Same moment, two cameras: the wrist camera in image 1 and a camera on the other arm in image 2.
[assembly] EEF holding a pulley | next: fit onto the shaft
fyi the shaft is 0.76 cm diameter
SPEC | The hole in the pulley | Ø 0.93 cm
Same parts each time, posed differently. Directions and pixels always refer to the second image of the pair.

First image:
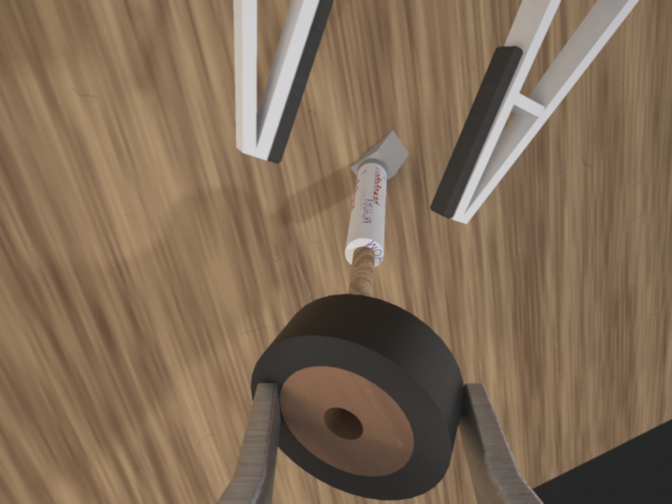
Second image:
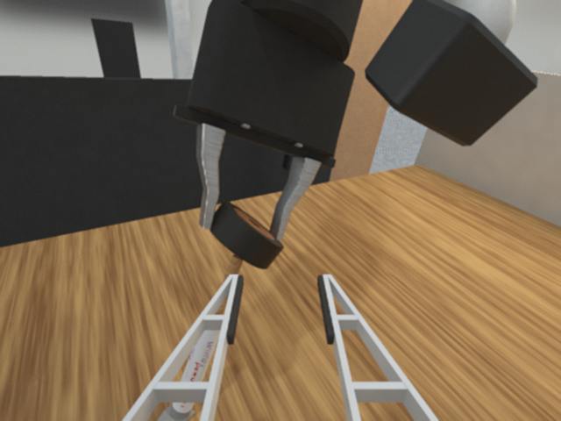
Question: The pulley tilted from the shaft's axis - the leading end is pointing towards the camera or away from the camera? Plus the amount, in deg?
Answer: 1 degree towards

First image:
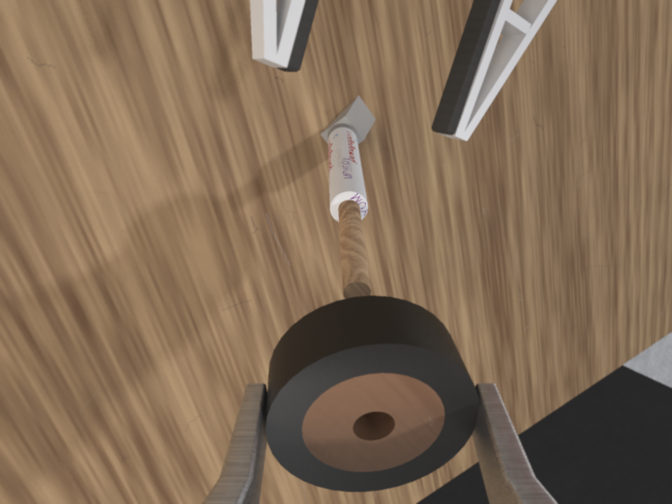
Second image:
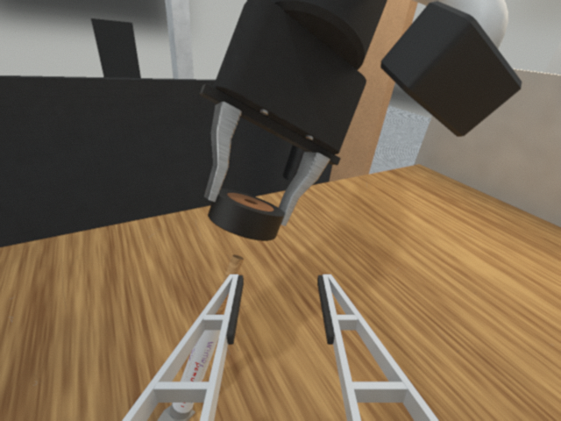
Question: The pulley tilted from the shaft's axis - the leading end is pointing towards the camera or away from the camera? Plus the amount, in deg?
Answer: 7 degrees away

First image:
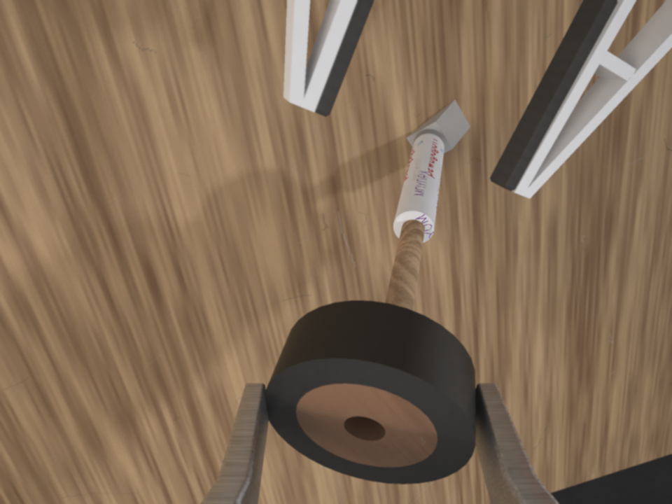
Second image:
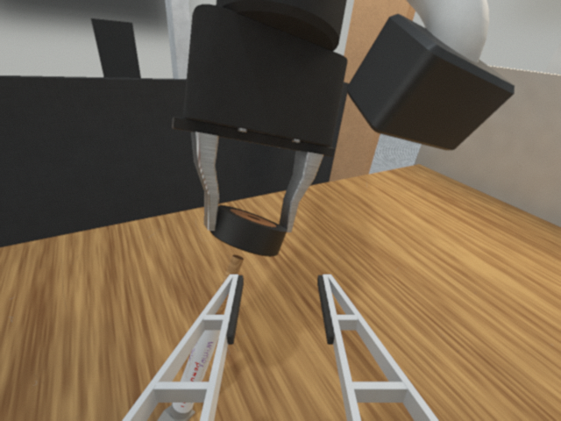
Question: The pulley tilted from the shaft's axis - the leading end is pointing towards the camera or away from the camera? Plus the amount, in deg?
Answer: 0 degrees

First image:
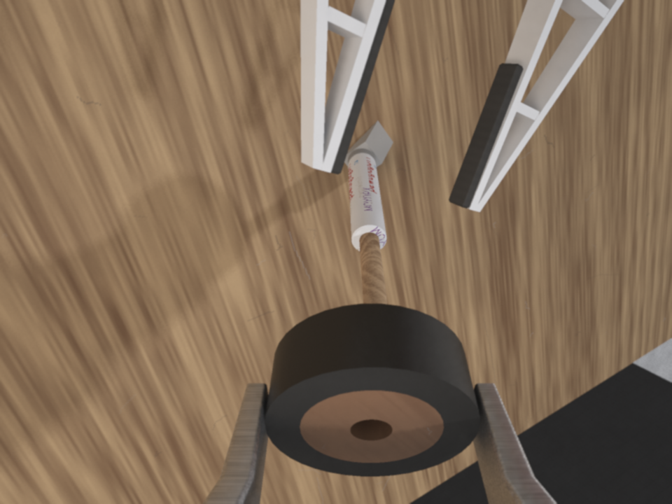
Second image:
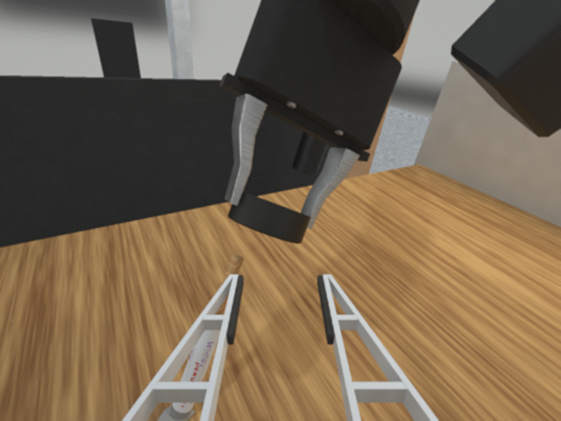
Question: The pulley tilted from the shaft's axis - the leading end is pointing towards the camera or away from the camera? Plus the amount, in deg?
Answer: 3 degrees towards

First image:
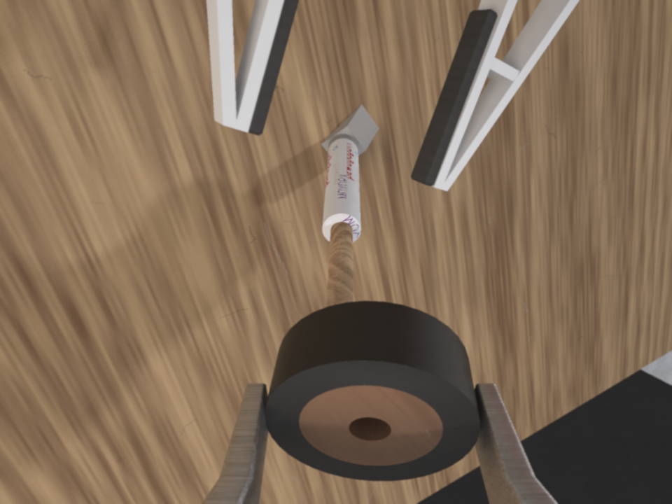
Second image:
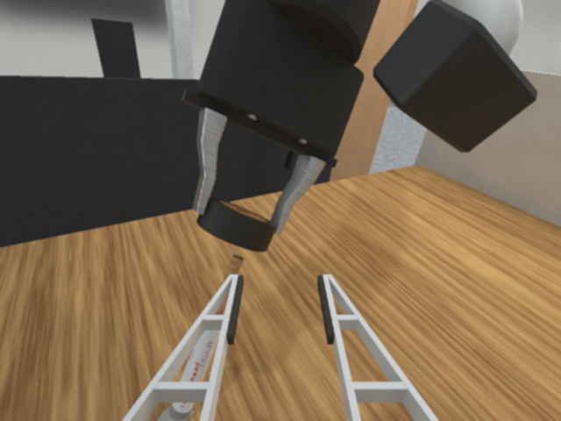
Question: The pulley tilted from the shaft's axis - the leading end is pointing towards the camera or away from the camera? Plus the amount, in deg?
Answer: 2 degrees towards
